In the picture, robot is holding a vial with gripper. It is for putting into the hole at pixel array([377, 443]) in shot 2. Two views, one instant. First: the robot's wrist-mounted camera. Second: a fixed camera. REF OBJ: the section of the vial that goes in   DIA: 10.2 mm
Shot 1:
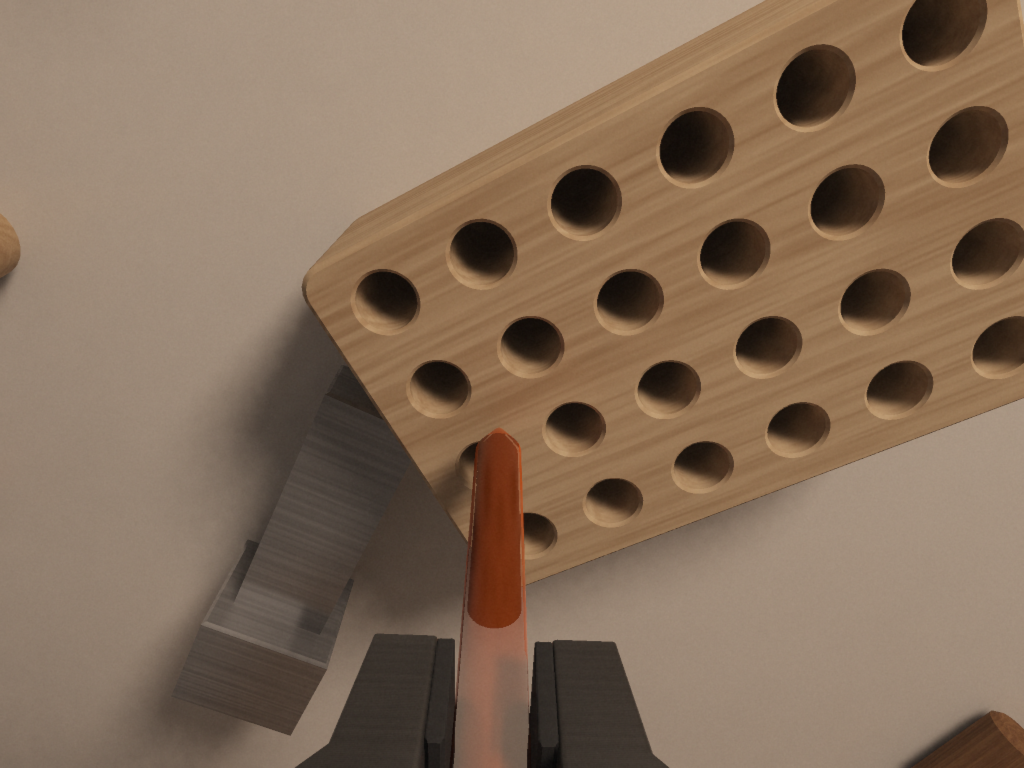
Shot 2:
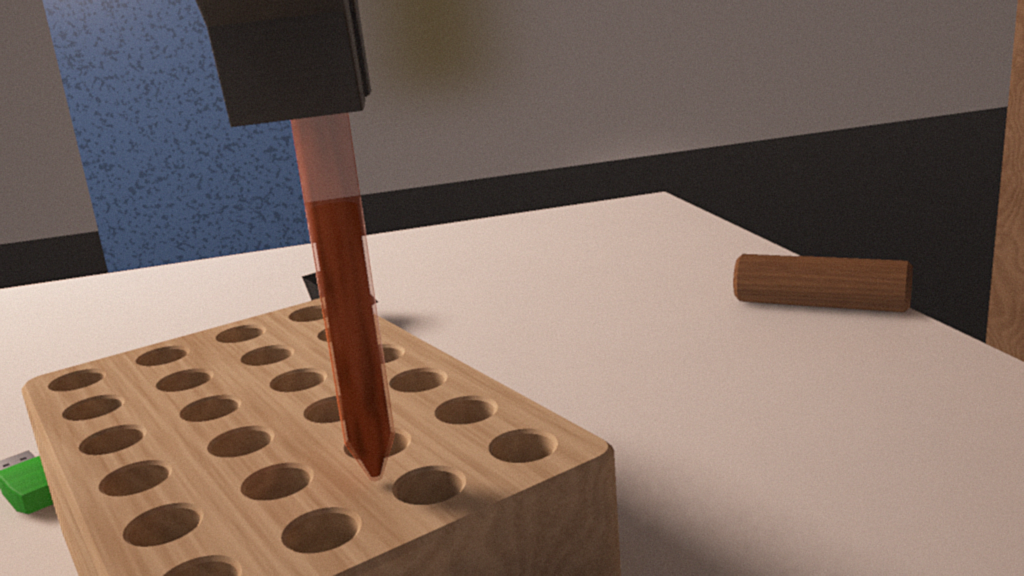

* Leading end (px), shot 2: (376, 478)
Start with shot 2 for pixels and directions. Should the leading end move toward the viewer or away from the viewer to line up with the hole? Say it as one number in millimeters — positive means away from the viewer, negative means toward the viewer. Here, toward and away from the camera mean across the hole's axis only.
+18
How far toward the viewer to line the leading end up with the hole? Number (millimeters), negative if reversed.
-18
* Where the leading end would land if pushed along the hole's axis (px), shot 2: (376, 483)
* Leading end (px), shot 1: (498, 432)
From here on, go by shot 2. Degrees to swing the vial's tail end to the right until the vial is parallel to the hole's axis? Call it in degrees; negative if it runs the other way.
0
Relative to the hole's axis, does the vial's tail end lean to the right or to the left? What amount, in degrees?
0°
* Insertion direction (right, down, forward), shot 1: [0.01, -0.45, 0.89]
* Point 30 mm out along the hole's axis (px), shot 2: (358, 317)
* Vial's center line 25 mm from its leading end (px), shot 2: (358, 365)
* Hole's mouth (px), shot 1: (574, 429)
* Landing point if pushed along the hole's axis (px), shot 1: (499, 429)
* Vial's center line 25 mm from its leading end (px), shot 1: (497, 494)
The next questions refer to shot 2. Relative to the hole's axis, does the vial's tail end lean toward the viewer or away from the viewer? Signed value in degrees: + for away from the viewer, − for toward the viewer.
+1
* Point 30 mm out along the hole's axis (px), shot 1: (585, 505)
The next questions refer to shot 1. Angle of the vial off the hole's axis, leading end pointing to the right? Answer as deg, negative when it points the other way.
-1
